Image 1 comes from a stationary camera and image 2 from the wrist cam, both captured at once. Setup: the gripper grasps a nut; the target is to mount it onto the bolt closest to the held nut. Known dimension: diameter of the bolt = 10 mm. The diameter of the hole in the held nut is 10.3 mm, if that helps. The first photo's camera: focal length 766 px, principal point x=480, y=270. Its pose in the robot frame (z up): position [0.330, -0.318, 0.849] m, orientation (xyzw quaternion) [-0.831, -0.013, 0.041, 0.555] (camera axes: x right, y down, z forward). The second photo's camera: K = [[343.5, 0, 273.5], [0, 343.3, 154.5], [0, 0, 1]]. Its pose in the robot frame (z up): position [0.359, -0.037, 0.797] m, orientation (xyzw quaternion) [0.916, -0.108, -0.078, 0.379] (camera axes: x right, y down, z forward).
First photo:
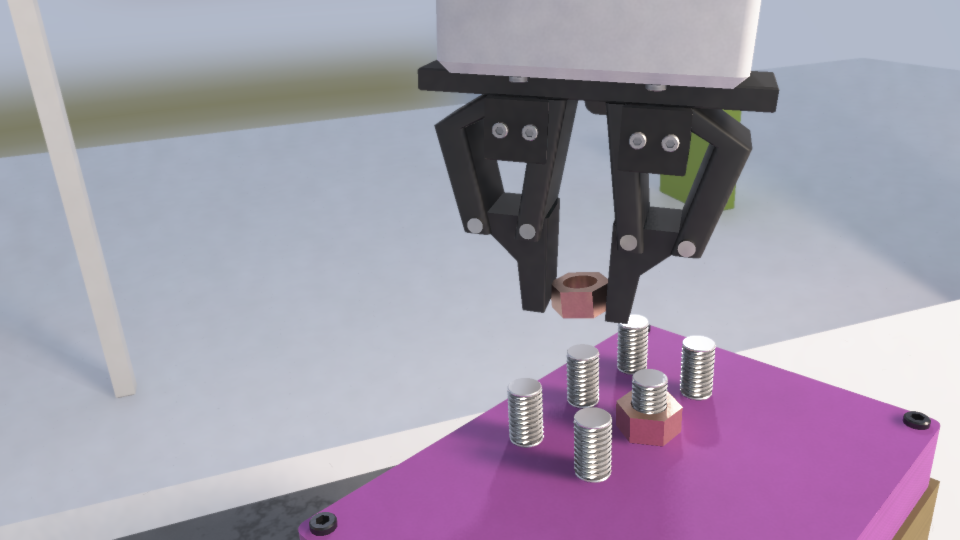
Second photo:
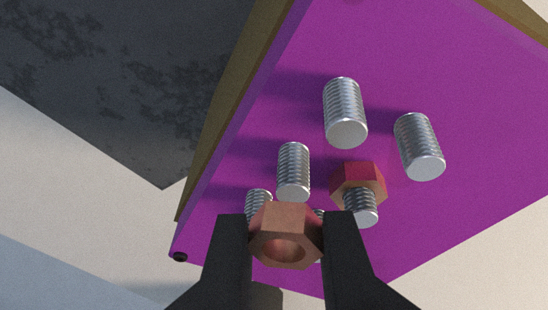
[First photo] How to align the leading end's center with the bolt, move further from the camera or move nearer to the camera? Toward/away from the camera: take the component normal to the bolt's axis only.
nearer

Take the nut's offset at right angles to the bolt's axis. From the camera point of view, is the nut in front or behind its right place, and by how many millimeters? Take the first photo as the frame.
Behind, 5.2 mm

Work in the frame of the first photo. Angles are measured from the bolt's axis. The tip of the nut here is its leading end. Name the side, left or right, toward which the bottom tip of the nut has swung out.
right
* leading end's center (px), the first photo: x=582, y=307
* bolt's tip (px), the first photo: x=582, y=351
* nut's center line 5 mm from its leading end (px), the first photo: x=580, y=292
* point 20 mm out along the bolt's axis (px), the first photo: x=582, y=290
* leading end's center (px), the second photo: x=287, y=220
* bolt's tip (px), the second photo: x=292, y=195
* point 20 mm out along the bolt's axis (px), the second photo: x=290, y=261
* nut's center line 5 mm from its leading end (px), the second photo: x=285, y=238
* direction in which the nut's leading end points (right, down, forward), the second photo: [0.14, -0.69, 0.71]
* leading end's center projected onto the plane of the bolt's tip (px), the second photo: x=288, y=183
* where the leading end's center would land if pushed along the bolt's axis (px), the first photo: x=582, y=343
